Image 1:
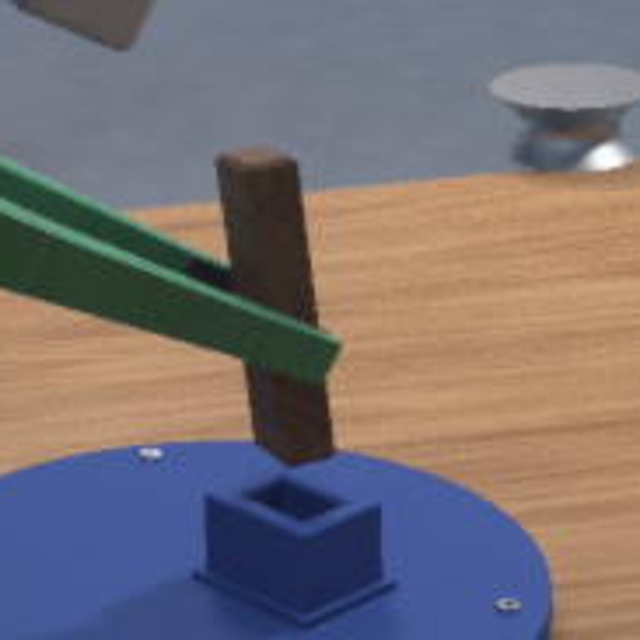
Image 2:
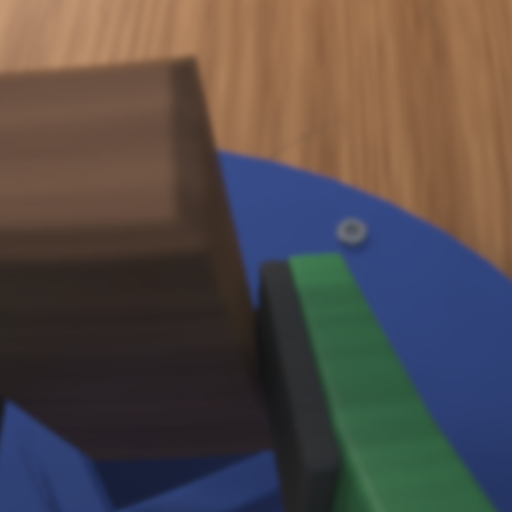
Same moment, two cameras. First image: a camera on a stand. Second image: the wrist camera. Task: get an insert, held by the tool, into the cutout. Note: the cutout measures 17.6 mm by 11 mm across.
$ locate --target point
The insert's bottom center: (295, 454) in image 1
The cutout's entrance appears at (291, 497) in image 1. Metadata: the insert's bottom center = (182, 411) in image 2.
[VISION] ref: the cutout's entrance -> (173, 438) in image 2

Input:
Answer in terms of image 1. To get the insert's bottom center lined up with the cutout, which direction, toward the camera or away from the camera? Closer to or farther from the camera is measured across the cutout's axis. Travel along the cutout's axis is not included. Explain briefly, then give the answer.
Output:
Image 1: bottom at (295, 454), cutout at (291, 497)
Image 2: bottom at (182, 411), cutout at (173, 438)
Let g be the gap along the axis, d the offset away from image 1's camera, and s the offset to the right in image 1
s ≈ 0.8 mm
In image 1 it looks 8.3 mm out along the axis: 0.91 g + 0.42 d = 8.3
In image 2 it looks 1.0 mm across the axis (right is positive): -0.93 d + 0.36 s = 1.0
Solving: g = 9.5 mm, d = -0.8 mm
Answer: away
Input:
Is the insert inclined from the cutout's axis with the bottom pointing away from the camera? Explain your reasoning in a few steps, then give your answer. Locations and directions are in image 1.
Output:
If it were straight, the insert would be seen about 66° from end-on
It's seen about 72° from end-on
Its top leans 72 - 66 = 6° away from the camera, so its bottom points toward the camera
Answer: no
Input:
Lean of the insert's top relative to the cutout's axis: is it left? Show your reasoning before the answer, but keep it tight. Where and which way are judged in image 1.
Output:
Bottom at (295, 454)
50 mm back along its center line: (261, 202)
If it were straight, that would be at (289, 207)
The difference has a component of 28.3 px left
At about 5.42 px/mm, that's 28.3 / 5.42 = 5.2 mm
Its top leans asin(5.2 / 50) = 6° that way, so its bottom points right
Answer: yes
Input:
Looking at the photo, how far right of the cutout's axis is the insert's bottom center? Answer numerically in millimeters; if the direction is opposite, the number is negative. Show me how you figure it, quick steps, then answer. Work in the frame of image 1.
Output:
Bottom at (295, 454), cutout at (291, 497)
Gap along the axis ≈ 9.5 mm
Pushed straight in, it lands at (296, 498)
Its miss has a component of 4.3 px right
Scale that way ≈ 5.2 px/mm
Offset = 4.3 / 5.2 = 0.8 mm
Answer: 0.8
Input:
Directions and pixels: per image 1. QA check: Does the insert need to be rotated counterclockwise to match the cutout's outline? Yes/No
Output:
Yes
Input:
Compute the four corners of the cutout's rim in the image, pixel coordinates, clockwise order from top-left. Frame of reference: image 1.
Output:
(239, 492), (280, 475), (344, 501), (303, 519)
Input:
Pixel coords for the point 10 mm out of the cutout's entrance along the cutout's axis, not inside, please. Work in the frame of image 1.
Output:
(290, 450)
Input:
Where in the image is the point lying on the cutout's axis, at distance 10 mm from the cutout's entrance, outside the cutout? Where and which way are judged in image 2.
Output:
(172, 415)
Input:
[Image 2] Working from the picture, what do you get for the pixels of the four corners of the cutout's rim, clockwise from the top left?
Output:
(75, 425), (226, 366), (272, 446), (115, 510)
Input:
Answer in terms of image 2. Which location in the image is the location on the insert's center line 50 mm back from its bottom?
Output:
(58, 227)
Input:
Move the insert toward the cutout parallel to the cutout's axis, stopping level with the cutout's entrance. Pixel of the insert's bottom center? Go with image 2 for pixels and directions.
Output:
(182, 433)
